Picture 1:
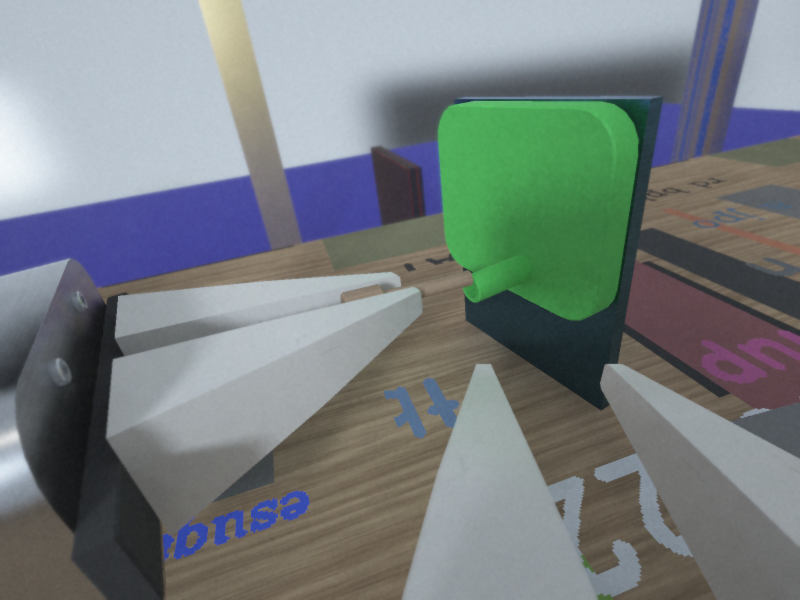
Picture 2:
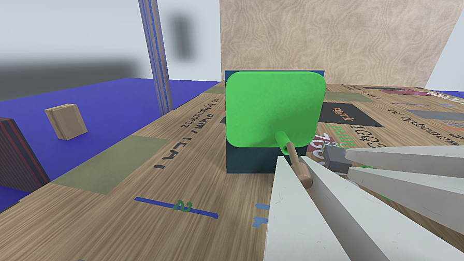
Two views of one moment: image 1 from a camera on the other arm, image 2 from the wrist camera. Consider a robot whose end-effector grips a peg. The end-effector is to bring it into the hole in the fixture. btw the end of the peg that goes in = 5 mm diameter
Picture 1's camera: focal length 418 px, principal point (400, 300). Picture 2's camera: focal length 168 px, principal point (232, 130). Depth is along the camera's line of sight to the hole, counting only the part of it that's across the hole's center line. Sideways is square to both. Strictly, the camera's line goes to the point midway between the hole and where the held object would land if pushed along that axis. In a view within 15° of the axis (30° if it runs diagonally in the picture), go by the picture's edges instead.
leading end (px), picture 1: (469, 277)
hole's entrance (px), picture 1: (470, 289)
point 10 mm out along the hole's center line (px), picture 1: (445, 299)
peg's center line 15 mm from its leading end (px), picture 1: (426, 288)
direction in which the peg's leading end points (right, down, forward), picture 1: [0.93, -0.24, 0.28]
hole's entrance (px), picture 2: (288, 149)
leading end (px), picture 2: (289, 144)
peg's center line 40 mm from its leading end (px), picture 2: (302, 181)
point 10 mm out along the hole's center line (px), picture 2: (292, 157)
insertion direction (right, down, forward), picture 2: [0.00, -0.43, 0.90]
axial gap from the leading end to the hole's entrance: 0.5 mm
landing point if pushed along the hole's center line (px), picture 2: (289, 144)
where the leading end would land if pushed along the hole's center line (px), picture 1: (470, 277)
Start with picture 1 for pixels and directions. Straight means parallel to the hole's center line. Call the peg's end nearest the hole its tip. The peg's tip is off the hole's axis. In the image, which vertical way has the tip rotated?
Down
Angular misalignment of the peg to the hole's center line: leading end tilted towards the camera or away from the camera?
towards
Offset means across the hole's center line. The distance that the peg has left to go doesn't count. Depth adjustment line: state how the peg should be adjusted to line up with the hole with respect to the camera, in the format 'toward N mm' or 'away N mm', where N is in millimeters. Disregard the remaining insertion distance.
away 2.8 mm
